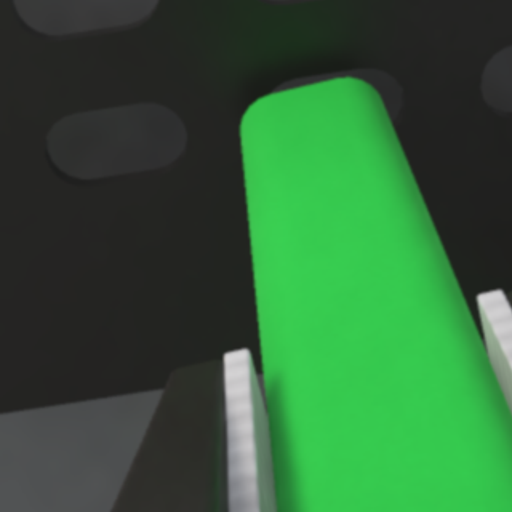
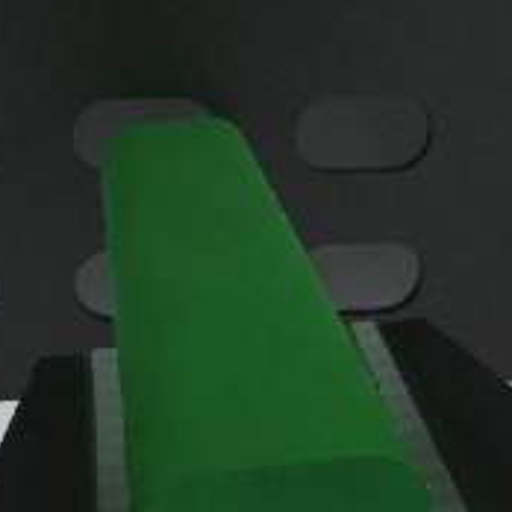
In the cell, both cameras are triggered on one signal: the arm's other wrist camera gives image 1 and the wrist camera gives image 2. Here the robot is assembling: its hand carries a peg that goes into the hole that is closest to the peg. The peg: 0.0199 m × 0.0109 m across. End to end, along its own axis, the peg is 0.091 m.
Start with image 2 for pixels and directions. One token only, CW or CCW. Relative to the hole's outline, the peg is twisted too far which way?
CCW

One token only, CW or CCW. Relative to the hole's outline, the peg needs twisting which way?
CW

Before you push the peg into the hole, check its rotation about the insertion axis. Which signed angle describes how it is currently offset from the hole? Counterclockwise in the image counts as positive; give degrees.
+5°

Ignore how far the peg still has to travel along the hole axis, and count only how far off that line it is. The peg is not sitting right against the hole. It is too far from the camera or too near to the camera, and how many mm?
Too far from the camera, by 2.1 mm.

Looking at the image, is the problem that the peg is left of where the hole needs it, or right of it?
It's right of it.
